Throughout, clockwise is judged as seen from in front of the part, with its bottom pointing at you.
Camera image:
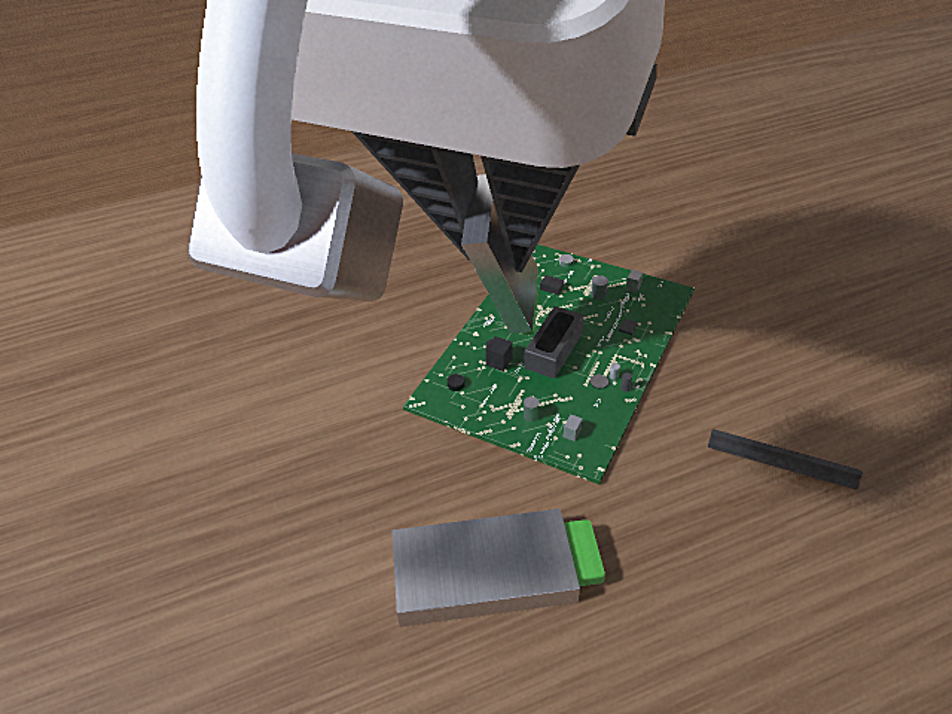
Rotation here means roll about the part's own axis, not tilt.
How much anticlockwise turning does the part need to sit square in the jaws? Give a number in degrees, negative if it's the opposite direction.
15
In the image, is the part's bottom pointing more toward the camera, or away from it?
Away
